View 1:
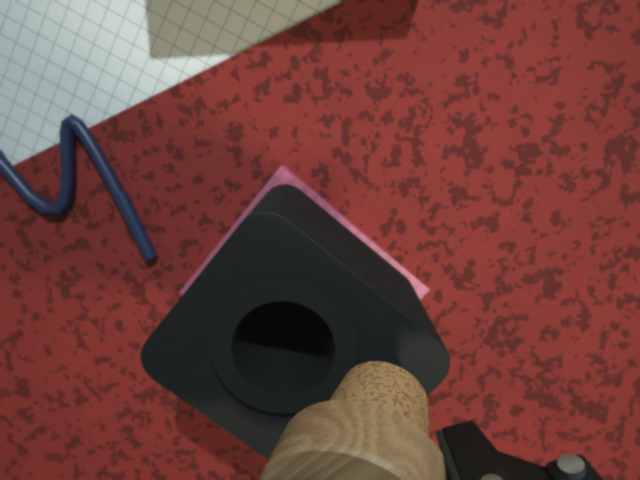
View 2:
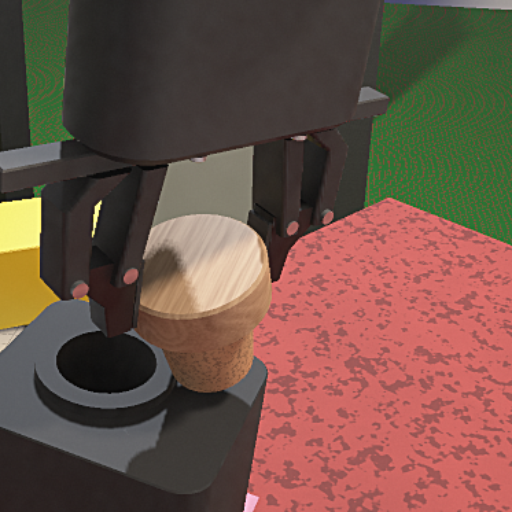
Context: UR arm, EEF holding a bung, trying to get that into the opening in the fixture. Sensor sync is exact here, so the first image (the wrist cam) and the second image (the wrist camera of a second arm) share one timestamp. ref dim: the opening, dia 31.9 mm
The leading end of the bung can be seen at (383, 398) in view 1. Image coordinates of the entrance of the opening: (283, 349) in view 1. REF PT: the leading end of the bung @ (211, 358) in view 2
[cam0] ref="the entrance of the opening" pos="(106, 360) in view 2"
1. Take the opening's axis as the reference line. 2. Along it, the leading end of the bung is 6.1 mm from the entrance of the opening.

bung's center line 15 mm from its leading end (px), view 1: (372, 435)
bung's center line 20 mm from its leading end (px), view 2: (202, 314)
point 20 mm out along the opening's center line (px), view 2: (111, 308)
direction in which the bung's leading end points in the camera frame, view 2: [0.13, 0.79, 0.60]
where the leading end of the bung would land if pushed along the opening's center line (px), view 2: (209, 374)
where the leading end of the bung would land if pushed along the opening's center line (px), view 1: (380, 387)

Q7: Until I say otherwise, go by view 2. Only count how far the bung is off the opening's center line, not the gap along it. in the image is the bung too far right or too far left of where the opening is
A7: too far right

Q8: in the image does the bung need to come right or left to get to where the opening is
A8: left

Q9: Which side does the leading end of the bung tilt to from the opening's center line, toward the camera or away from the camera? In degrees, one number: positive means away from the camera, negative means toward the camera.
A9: 12.2

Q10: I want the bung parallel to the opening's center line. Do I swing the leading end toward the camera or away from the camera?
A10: toward

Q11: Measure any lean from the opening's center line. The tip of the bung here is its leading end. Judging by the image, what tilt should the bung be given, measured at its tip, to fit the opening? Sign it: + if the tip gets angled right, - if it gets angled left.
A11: -14.0°

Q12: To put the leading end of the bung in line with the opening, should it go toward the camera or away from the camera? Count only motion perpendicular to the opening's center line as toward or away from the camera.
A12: away

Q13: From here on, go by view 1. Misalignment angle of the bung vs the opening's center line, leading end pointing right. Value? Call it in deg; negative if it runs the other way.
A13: 17.5

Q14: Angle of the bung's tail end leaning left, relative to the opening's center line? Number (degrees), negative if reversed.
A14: 17.5
